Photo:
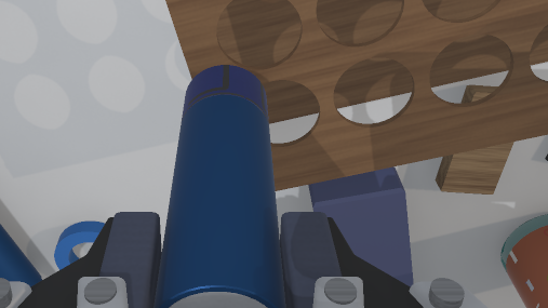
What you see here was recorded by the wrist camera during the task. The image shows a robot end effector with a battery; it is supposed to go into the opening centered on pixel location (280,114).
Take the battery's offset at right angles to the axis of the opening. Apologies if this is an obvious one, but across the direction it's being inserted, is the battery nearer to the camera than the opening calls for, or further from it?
nearer
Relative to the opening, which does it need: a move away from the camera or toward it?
away
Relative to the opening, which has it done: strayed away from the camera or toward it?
toward
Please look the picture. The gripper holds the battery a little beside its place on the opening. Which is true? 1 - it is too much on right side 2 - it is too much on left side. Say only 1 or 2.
2
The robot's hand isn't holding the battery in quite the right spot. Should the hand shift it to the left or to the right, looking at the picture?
It should shift it to the right.
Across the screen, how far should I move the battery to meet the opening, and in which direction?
14 mm to the right
